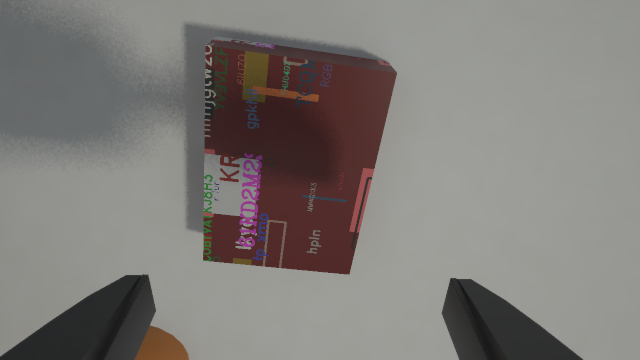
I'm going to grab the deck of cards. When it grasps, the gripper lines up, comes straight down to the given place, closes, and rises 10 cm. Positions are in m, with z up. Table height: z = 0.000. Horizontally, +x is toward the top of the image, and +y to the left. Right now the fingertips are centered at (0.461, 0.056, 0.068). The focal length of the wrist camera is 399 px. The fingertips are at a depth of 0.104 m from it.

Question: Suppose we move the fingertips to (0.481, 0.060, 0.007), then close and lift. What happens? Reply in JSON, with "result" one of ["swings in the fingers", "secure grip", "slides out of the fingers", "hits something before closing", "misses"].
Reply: {"result": "secure grip"}

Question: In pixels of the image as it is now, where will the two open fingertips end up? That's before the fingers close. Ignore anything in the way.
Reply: (186, 132) and (392, 138)
